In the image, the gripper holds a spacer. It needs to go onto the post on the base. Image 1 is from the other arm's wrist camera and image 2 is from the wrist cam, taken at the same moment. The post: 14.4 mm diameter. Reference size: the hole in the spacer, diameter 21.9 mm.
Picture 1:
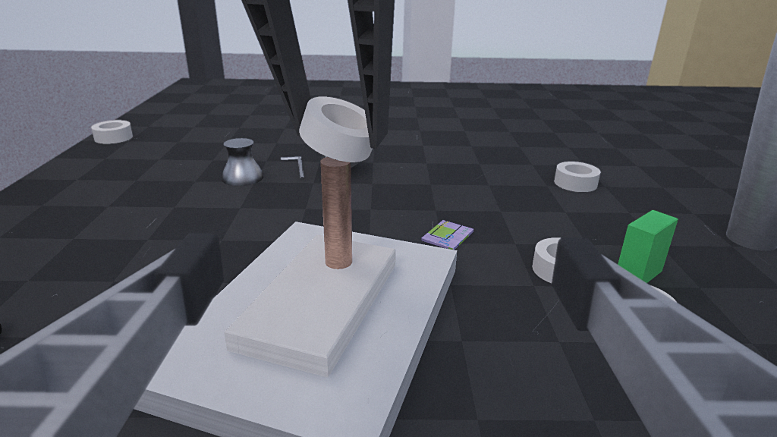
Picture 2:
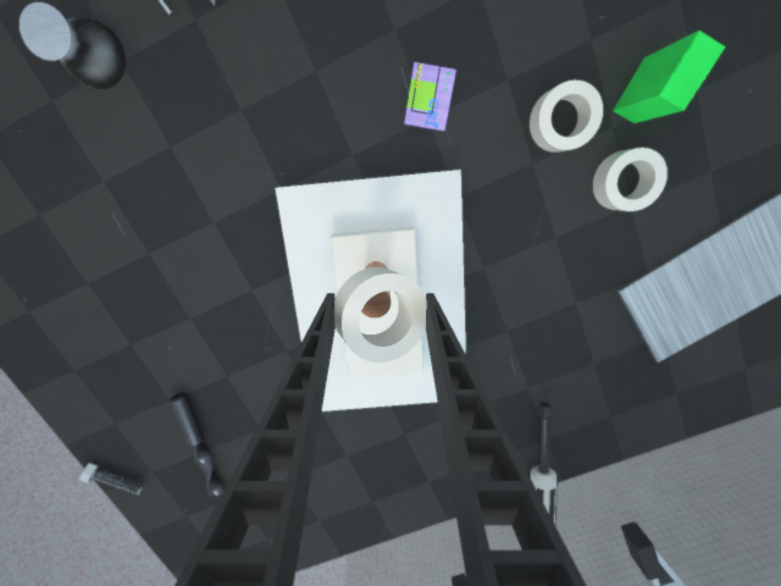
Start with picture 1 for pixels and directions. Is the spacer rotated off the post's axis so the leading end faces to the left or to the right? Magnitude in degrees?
19° left
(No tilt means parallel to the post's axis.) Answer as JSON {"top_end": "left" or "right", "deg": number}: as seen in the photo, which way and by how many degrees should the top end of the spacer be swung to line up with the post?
{"top_end": "left", "deg": 19}
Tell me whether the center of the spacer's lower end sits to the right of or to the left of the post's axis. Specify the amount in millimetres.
0 mm
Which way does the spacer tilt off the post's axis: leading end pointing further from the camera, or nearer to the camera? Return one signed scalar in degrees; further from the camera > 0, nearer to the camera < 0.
+10
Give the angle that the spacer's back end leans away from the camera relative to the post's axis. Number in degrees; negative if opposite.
-10
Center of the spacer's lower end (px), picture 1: (335, 141)
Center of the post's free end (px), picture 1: (335, 161)
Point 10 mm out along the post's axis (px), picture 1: (335, 141)
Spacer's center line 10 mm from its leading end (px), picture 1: (341, 122)
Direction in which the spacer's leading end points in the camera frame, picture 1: [-0.36, 0.76, 0.53]
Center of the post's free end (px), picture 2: (374, 302)
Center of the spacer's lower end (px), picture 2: (374, 309)
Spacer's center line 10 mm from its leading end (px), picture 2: (383, 316)
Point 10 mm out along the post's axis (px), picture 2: (374, 310)
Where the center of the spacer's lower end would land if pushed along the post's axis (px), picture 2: (374, 301)
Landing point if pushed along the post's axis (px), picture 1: (335, 160)
